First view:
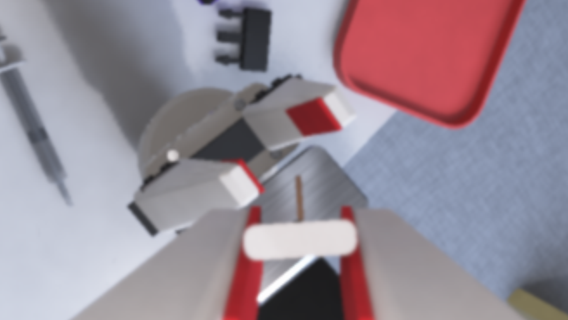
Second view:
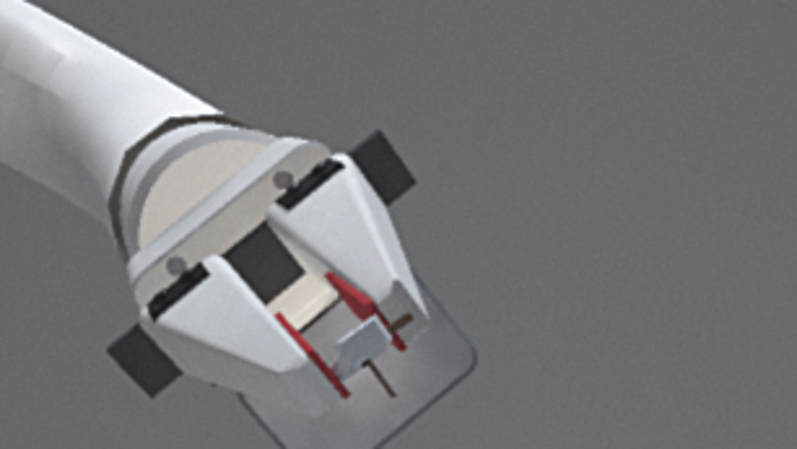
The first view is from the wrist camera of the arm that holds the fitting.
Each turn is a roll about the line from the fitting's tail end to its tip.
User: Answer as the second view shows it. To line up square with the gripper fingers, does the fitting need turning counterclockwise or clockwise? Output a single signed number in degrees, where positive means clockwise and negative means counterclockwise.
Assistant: -4
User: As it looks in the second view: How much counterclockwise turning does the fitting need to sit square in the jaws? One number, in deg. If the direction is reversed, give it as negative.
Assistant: +4
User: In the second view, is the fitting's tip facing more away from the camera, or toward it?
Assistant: toward
